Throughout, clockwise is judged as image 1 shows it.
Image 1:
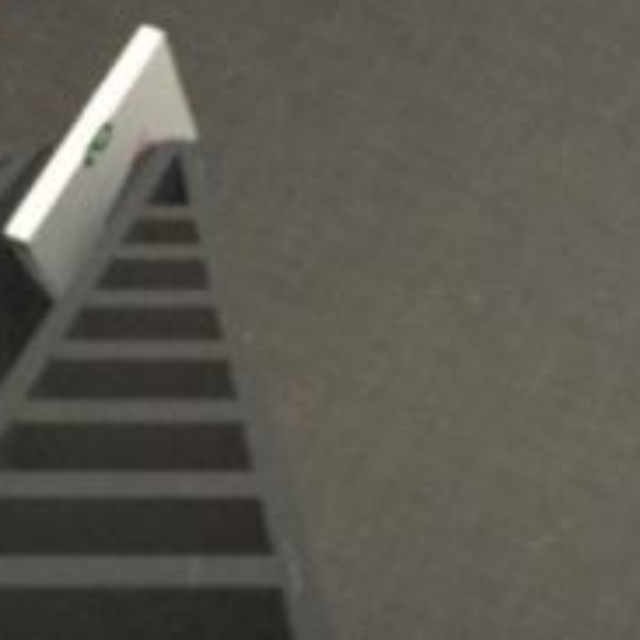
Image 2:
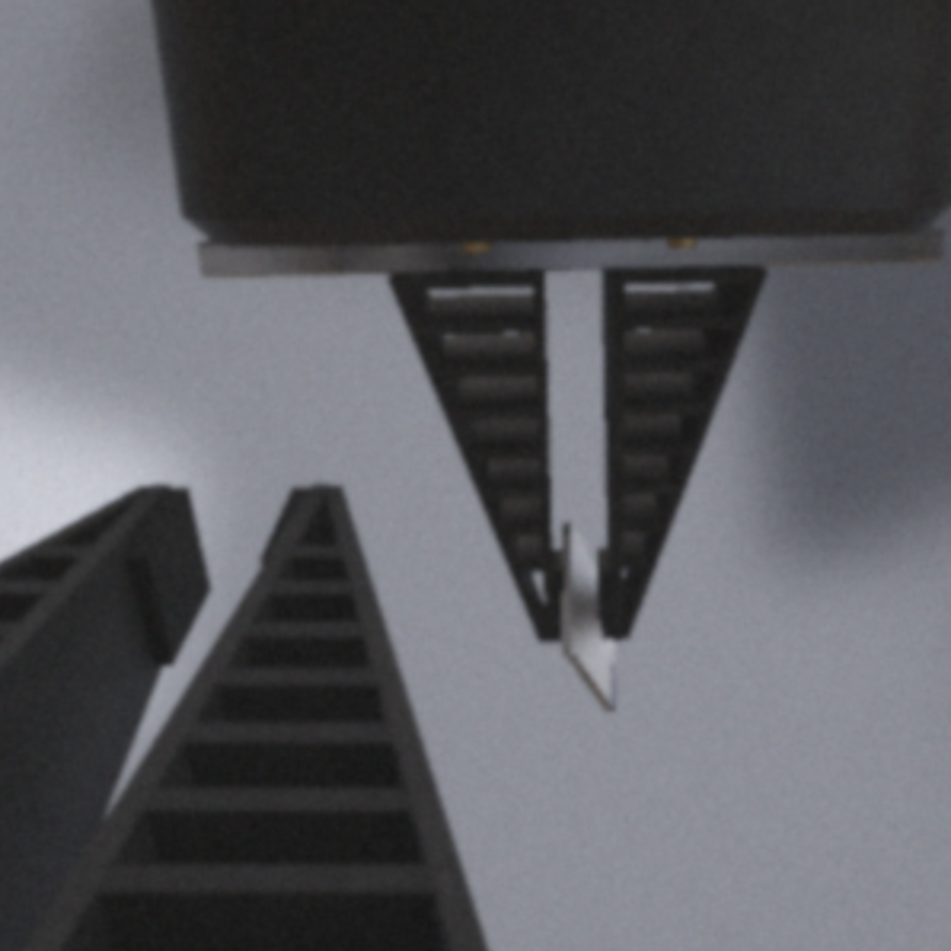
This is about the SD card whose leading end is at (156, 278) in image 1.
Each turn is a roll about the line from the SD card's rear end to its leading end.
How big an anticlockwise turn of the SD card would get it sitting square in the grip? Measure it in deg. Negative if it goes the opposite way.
+22.3
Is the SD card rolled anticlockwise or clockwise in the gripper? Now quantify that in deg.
clockwise, 22.3 degrees
